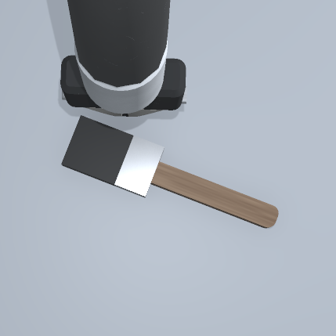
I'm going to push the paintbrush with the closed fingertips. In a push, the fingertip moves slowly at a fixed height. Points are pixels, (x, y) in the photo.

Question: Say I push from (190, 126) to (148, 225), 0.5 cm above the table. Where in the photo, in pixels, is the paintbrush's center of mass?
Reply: (155, 172)

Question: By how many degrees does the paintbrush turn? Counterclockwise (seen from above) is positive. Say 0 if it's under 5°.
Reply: -29
